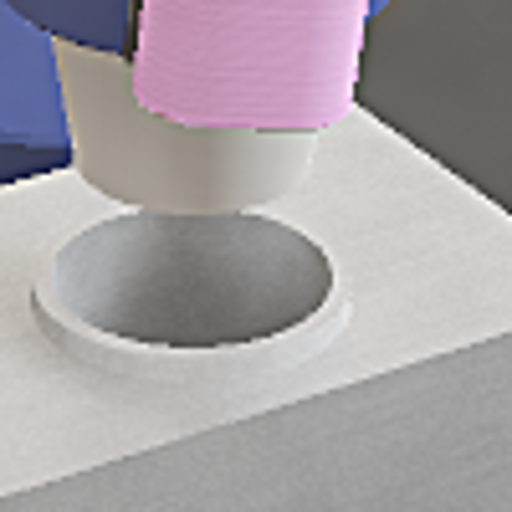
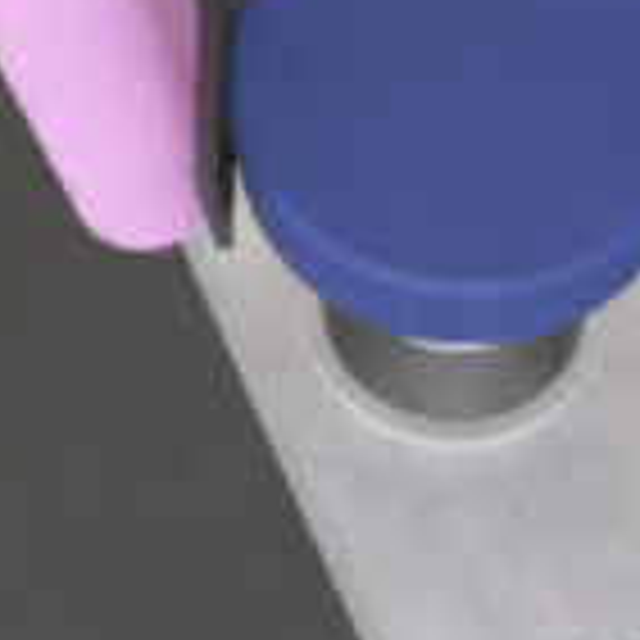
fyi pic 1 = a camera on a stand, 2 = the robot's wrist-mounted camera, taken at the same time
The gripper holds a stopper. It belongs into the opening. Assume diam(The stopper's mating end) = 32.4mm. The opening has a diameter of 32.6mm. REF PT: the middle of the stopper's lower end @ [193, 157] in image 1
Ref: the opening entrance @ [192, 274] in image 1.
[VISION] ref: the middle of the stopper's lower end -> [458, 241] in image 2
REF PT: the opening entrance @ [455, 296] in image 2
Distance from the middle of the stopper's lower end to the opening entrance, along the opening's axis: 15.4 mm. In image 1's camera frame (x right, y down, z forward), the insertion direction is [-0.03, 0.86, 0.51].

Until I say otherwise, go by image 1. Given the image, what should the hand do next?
It's lined up and straight, so push it straight in.
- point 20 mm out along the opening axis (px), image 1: [193, 121]
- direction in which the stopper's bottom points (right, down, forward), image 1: [-0.03, 0.86, 0.51]
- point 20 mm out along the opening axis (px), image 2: [459, 222]
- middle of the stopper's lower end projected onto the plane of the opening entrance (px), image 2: [455, 296]
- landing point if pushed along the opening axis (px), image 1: [192, 274]
